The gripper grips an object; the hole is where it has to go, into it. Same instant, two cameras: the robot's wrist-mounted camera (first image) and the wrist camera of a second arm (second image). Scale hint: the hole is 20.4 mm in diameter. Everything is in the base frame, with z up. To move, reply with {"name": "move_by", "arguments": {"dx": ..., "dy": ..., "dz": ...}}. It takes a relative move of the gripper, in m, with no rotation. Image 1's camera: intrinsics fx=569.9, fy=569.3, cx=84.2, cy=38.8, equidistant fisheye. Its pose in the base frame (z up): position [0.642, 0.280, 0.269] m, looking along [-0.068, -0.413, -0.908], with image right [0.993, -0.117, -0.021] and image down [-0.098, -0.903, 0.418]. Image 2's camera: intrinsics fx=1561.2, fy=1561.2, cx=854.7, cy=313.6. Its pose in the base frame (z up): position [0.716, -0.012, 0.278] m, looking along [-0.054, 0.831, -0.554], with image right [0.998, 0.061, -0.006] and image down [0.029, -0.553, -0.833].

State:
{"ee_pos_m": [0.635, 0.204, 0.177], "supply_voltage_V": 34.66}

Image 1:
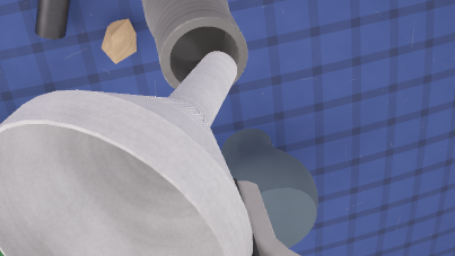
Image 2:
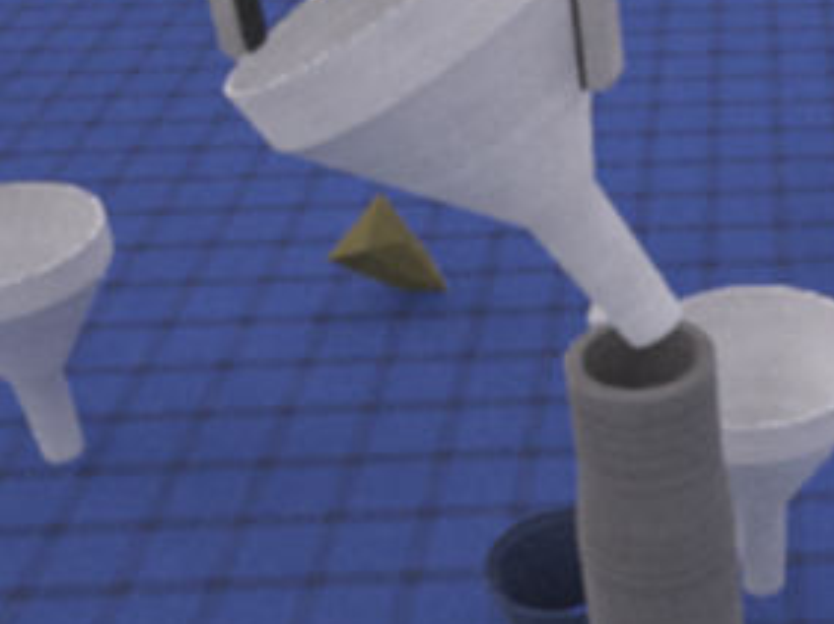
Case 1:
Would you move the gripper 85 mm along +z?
{"name": "move_by", "arguments": {"dx": 0.000, "dy": 0.000, "dz": 0.085}}

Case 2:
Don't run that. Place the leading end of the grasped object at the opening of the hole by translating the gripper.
{"name": "move_by", "arguments": {"dx": -0.003, "dy": 0.000, "dz": -0.006}}

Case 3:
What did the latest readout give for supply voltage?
34.66 V
